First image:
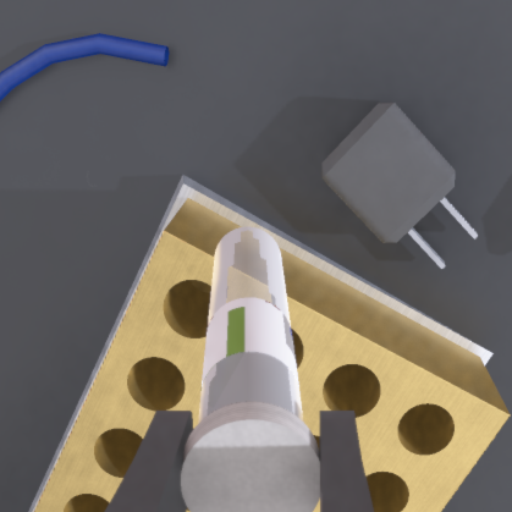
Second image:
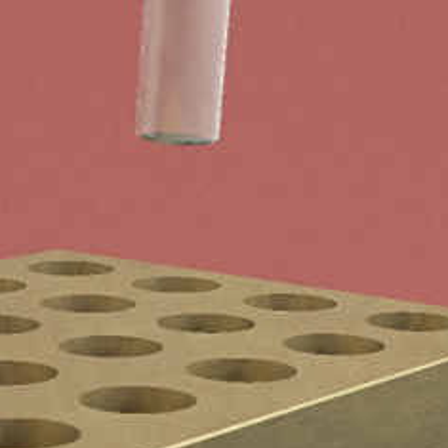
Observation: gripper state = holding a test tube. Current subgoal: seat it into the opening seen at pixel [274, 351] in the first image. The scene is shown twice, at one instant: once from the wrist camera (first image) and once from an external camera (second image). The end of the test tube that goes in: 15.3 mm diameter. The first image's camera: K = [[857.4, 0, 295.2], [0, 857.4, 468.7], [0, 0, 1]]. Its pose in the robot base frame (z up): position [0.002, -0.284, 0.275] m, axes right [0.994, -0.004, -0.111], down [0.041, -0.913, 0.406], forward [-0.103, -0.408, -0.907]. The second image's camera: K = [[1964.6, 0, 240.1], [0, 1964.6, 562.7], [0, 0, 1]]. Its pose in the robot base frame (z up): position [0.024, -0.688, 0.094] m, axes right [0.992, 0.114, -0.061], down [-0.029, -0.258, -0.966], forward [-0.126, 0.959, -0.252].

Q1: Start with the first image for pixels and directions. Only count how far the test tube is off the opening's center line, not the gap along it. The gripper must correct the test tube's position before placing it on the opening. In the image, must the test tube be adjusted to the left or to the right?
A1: To the right
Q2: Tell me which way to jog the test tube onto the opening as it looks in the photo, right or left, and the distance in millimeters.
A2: Right, 10.4 millimeters
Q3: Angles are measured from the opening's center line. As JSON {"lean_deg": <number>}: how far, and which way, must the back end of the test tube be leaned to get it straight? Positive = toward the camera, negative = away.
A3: {"lean_deg": 2}
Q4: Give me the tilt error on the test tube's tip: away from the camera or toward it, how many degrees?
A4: Toward the camera, 2°
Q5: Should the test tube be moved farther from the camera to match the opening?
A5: Yes
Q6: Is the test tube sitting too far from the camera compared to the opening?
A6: No
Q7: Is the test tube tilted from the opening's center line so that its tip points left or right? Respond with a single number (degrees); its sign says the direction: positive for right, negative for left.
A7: -5
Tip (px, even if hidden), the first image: (248, 259)
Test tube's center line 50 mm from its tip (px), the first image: (249, 340)
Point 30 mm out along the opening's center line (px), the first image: (269, 393)
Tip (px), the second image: (176, 139)
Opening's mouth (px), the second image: (175, 284)
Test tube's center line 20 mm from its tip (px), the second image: (185, 28)
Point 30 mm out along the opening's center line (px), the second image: (178, 108)
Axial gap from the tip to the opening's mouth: 21.7 mm
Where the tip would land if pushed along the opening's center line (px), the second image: (174, 256)
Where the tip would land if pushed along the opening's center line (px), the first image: (253, 238)
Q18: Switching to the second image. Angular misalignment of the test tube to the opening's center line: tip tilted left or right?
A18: Left
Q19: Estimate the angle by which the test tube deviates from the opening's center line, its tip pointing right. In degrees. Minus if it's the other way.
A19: -4
